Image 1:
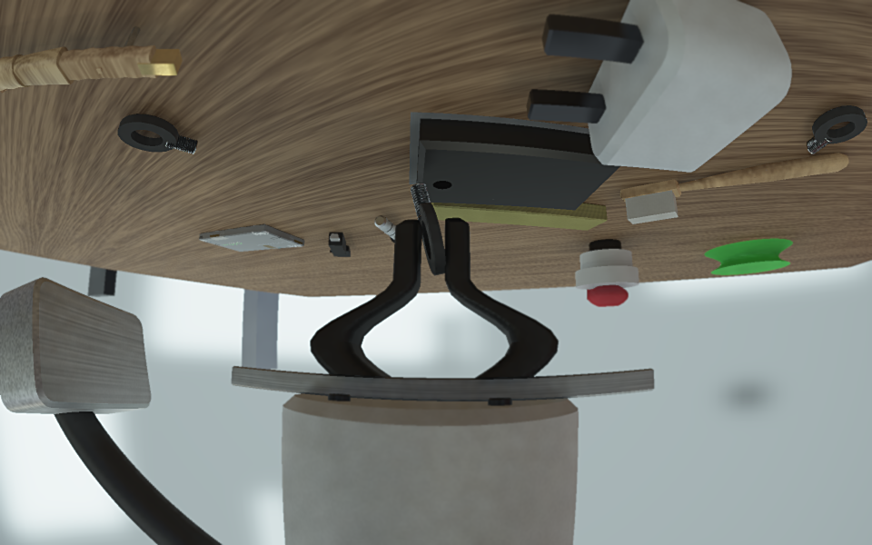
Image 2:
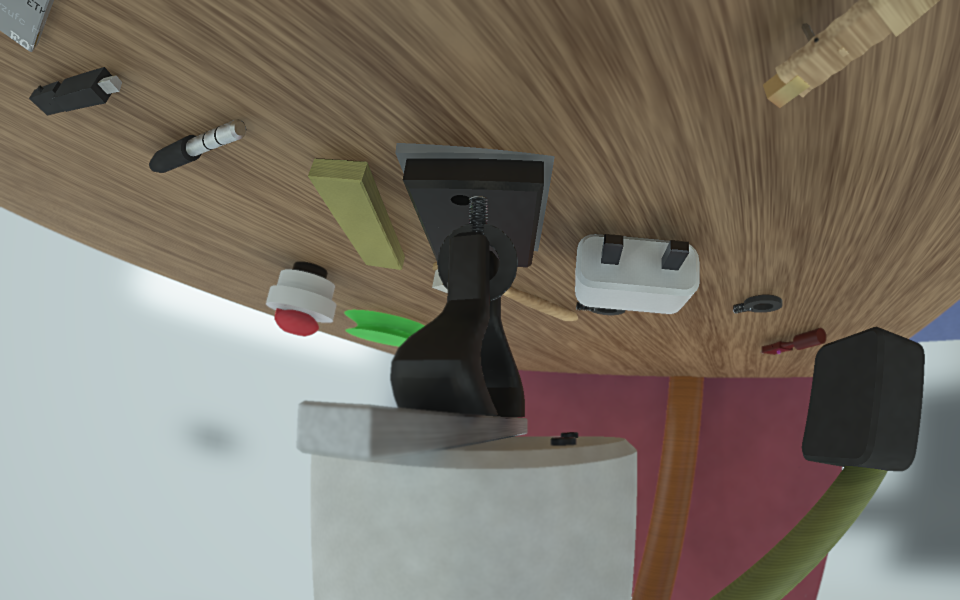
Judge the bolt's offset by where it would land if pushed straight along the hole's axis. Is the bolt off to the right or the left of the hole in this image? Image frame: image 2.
The right
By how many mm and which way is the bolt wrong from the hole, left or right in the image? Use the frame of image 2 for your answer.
5 mm right
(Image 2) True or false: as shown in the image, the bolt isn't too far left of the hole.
True
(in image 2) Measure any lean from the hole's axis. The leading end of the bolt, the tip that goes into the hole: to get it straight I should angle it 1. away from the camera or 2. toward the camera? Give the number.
1
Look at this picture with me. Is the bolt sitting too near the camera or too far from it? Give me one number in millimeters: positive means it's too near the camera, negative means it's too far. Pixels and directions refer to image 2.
+9 mm
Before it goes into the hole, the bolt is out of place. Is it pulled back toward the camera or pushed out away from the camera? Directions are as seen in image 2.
Pulled back
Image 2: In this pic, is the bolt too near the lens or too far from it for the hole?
Too near
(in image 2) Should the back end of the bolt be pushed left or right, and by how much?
Left, 4.1°
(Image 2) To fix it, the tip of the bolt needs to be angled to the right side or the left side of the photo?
It needs to be angled to the right side.
